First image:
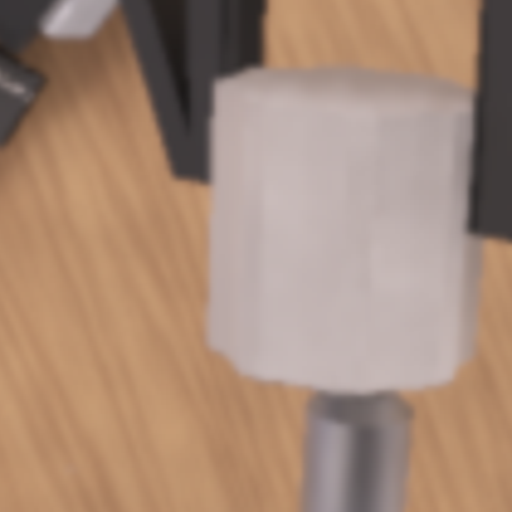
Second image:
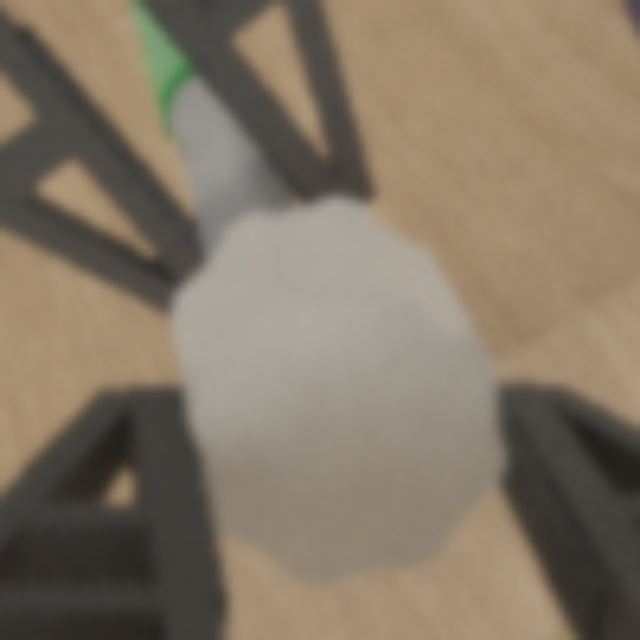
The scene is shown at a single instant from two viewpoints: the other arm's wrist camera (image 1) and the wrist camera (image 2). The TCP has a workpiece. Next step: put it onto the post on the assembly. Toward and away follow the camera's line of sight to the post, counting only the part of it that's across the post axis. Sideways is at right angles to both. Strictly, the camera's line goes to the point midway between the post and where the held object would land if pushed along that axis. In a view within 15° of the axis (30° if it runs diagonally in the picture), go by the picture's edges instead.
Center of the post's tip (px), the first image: (361,386)
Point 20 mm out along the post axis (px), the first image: (376,121)
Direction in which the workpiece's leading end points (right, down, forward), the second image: [0.04, -0.25, 0.97]
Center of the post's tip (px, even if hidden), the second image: (287,334)
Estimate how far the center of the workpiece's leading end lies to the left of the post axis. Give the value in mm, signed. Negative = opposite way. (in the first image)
1.7
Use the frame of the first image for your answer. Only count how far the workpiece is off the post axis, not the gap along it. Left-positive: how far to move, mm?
-1.7 mm
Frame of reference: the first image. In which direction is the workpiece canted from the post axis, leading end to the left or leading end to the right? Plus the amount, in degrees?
0°
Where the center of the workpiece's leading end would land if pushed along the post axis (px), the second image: (306,319)
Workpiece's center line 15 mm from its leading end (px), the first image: (351,150)
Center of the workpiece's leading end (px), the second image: (311,333)
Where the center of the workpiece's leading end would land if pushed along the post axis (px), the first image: (338,386)
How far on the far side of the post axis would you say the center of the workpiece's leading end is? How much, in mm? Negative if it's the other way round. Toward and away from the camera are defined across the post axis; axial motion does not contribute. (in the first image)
-0.4
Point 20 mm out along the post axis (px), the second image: (325,445)
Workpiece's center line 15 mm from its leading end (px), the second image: (341,414)
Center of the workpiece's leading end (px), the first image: (340,350)
